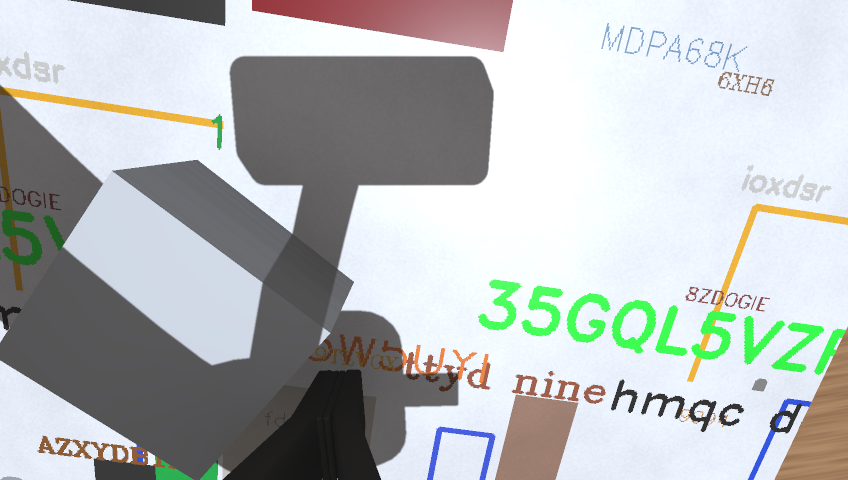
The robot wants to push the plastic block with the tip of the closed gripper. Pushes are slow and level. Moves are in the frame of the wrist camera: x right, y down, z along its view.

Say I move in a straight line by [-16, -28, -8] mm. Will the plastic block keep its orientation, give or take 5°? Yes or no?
No
